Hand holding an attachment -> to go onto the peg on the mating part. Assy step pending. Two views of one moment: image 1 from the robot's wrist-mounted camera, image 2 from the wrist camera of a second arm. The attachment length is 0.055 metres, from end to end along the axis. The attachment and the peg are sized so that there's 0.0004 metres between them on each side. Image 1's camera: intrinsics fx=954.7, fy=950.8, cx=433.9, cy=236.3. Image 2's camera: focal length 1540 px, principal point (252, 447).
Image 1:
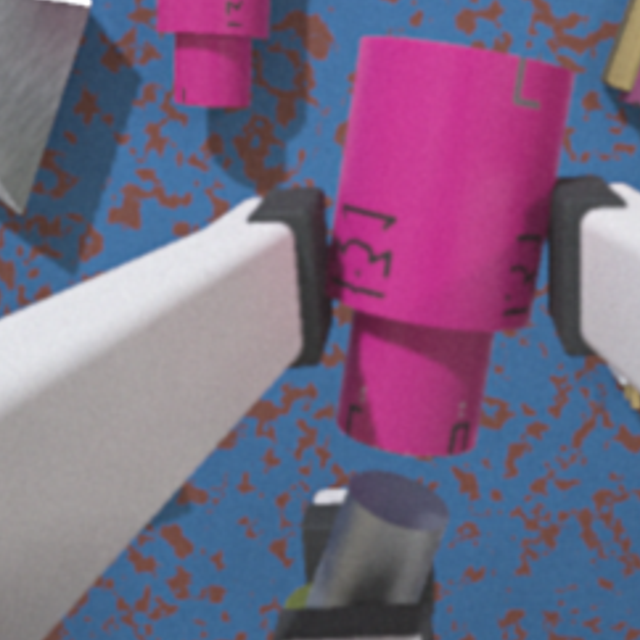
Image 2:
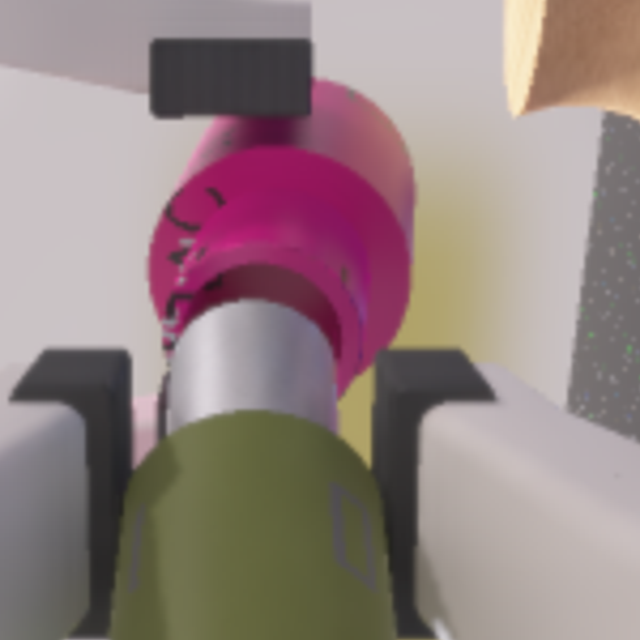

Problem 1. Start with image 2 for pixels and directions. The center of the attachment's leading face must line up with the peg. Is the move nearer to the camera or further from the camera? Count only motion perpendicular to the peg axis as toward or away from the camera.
Nearer

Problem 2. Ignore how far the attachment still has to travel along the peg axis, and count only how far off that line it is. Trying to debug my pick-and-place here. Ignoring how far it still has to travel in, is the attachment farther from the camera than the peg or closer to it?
Farther

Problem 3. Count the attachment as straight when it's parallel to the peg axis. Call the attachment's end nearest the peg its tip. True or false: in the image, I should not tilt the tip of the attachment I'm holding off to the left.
True

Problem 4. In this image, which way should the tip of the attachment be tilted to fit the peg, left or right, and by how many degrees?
Right, 6 degrees

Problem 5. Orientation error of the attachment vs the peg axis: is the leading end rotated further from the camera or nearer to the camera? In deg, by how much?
Nearer, 10°

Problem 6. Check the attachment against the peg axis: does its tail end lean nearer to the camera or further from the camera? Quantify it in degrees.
Further, 10°
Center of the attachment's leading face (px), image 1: (405, 431)
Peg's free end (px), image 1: (399, 499)
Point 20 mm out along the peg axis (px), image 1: (444, 377)
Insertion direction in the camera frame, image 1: [-0.33, 0.92, 0.20]
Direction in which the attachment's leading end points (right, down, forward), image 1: [-0.16, 0.98, 0.11]
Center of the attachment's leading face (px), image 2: (261, 339)
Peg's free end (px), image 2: (252, 372)
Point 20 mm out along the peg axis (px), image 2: (252, 270)
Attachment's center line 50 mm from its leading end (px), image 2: (299, 199)
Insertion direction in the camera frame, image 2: [0.00, 0.58, -0.82]
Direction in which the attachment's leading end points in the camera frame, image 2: [-0.11, 0.43, -0.90]
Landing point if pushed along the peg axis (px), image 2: (262, 394)
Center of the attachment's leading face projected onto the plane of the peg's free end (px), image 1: (383, 491)

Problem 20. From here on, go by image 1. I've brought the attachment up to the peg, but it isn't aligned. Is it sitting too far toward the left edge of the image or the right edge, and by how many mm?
The left edge, 2.6 mm

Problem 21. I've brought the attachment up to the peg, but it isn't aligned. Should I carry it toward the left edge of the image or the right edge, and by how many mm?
The right edge, 2.6 mm
